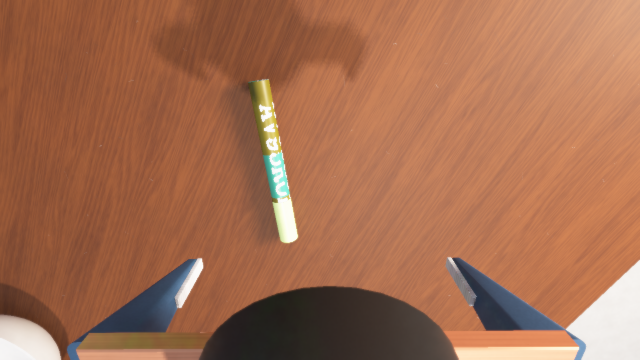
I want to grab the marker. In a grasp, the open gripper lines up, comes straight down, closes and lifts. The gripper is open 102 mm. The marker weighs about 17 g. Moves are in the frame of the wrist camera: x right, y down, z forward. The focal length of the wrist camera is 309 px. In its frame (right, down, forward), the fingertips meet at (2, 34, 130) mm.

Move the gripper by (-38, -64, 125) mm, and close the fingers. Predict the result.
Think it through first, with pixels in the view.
Open fingertips: (214, 144) and (338, 143)
Their height above the table: 7 mm
Way in: clear.
The fingers overlap it by 9 mm from their tips.
Width at the pads: 16 mm
Once gripped, the pads press on it head-on.
Weight: about 17 g
Center of mass: (275, 167), 20 mm horizontally from the middle of where it's gripped
The pads can hold that.
Answer: It's held firmly, and lifts cleanly.
